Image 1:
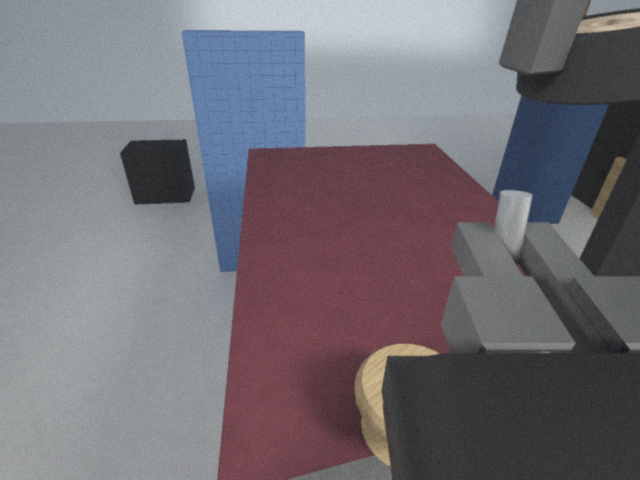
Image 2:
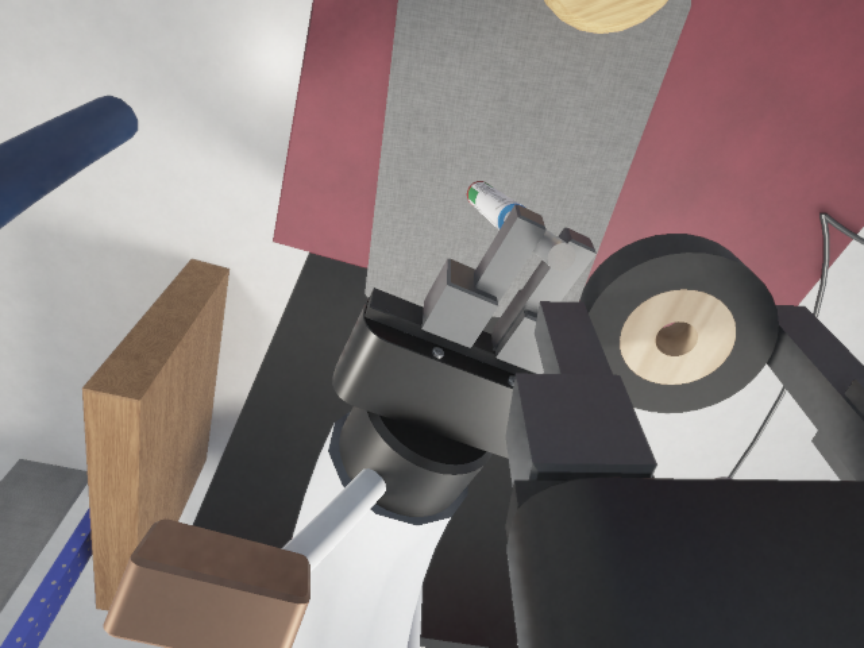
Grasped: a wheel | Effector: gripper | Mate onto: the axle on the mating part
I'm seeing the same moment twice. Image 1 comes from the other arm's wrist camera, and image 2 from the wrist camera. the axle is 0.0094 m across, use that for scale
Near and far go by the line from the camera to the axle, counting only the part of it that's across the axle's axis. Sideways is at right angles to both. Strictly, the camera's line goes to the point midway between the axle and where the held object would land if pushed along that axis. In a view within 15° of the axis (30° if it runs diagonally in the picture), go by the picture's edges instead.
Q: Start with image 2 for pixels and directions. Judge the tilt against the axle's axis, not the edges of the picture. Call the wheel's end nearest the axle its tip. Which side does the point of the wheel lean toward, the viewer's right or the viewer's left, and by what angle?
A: The viewer's right, 14°
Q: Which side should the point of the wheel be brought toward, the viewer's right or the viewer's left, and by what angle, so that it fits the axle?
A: The viewer's left, 14°
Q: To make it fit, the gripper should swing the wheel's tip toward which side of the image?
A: Left
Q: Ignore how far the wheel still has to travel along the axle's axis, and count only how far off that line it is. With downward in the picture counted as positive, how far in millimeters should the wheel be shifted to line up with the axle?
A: -7.5 mm
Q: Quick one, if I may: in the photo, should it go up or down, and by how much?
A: Up, 7.5 mm
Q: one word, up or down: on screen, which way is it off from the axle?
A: down
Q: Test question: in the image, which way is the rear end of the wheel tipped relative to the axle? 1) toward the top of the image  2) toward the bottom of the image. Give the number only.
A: 2
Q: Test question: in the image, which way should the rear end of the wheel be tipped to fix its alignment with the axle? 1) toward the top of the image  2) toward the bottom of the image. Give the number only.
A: 1
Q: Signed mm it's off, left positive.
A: -18.2 mm
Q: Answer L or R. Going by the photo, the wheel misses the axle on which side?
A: R
